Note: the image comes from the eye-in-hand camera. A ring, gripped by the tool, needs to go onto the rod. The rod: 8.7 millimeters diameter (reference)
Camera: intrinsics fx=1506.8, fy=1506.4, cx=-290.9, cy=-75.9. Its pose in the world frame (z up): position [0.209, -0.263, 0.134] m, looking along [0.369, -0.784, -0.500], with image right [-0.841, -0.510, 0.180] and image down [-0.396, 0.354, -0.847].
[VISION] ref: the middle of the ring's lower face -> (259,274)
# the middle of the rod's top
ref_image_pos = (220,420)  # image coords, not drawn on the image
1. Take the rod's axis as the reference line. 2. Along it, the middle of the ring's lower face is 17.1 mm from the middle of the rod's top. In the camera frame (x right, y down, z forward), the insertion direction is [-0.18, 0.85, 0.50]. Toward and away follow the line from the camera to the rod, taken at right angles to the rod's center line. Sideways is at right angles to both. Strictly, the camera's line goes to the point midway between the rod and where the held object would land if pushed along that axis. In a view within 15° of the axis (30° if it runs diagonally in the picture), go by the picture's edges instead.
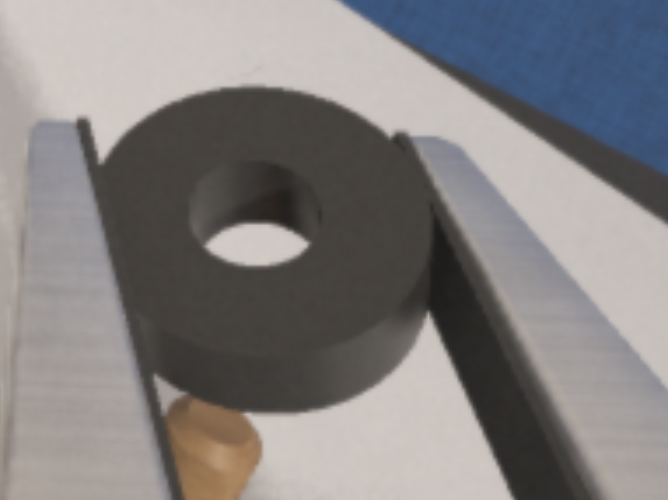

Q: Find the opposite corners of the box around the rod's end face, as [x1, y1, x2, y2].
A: [189, 395, 252, 446]
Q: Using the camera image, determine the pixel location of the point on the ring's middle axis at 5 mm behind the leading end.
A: (256,240)
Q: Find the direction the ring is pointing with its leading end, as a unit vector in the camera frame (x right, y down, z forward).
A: [0.29, 0.71, 0.65]
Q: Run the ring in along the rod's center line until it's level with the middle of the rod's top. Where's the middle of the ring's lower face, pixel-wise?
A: (190,413)
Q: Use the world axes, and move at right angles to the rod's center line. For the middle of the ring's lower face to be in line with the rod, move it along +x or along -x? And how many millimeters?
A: -x, 2.5 mm
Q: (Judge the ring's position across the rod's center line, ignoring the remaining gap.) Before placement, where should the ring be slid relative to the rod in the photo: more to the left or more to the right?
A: It should be slid more to the right.
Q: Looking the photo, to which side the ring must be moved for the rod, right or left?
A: Right
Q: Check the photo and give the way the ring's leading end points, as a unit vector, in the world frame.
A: [-0.28, -0.41, -0.87]
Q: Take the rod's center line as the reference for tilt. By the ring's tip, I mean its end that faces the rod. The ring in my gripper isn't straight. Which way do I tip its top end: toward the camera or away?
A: Away from the camera.
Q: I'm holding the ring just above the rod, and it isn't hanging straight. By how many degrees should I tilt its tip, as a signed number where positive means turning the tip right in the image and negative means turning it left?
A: -15°
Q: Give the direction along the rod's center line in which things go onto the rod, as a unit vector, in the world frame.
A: [0.00, 0.00, -1.00]
